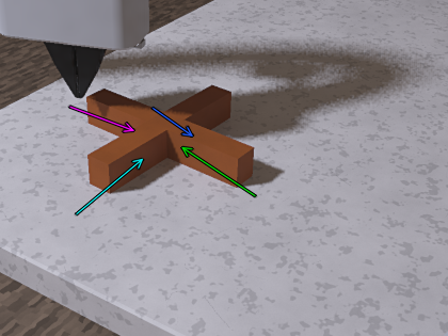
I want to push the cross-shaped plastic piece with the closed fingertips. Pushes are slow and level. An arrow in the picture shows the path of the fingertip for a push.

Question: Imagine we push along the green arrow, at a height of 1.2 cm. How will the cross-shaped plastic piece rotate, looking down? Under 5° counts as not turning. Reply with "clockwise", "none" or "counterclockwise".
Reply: counterclockwise
